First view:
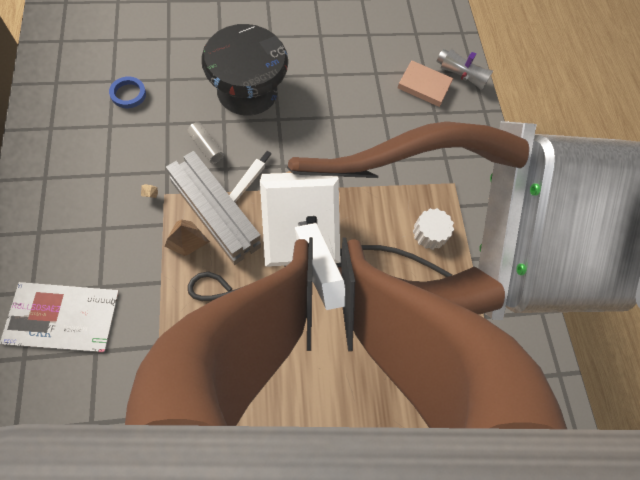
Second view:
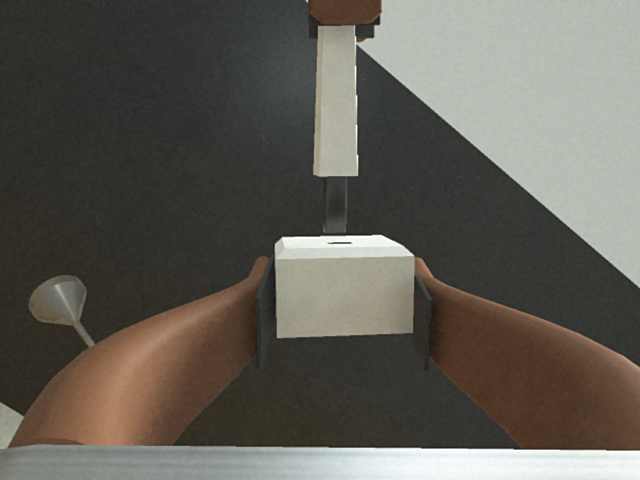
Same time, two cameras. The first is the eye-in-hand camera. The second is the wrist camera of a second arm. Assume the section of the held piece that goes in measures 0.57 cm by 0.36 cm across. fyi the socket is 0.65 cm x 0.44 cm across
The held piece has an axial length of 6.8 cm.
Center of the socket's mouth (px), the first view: (311, 224)
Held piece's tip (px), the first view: (303, 228)
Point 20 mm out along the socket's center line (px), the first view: (314, 238)
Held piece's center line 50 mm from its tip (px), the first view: (323, 271)
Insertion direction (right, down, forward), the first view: [-0.06, -0.26, 0.96]
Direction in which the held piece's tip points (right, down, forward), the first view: [-0.14, -0.25, 0.96]
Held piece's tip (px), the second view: (334, 232)
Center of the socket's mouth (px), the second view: (339, 243)
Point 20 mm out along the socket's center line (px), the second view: (339, 165)
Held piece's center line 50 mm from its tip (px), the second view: (336, 34)
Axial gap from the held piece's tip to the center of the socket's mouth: 2.6 mm
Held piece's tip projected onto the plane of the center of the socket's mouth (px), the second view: (334, 241)
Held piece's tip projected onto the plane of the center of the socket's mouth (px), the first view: (302, 226)

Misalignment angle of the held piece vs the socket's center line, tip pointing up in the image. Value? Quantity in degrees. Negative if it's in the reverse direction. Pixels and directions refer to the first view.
-0.4

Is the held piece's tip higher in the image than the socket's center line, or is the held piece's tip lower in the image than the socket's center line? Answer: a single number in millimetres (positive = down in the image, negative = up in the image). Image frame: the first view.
1.0

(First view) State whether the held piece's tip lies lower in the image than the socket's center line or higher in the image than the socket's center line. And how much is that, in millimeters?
Lower, 1.0 mm

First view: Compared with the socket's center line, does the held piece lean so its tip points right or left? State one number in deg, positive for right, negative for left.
-4.6

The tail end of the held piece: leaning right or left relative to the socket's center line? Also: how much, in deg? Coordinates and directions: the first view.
Right, 4.6°

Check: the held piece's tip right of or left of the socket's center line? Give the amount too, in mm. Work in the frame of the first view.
Left, 3.3 mm

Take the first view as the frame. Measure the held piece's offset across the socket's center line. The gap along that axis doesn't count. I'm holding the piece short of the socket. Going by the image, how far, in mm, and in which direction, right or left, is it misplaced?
3.3 mm, left

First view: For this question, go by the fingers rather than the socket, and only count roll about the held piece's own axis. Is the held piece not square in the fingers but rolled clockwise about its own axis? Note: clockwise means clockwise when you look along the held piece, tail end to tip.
No

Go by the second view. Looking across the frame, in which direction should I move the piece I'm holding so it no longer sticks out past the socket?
To the right.
